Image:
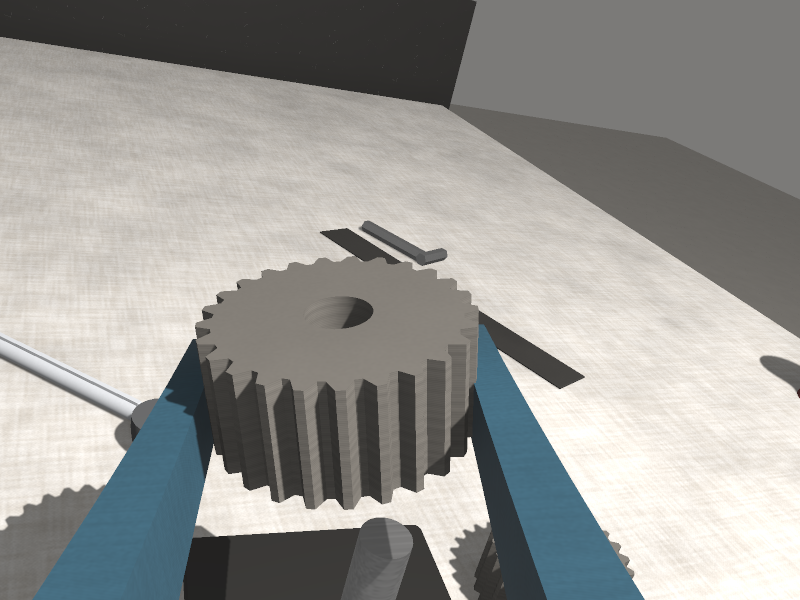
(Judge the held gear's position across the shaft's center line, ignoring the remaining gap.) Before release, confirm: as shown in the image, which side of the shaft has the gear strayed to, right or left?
Left
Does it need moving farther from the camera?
Yes.
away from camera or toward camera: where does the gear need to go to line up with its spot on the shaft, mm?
away from camera, 3.5 mm
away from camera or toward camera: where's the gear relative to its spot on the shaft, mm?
toward camera, 3.5 mm
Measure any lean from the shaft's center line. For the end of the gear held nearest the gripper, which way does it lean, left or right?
left
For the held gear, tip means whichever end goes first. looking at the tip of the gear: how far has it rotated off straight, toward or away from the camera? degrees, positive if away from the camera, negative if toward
+2.7°
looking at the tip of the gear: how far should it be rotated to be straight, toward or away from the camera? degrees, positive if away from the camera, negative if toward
-2.7°
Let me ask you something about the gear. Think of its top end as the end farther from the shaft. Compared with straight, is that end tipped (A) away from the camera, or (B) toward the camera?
B
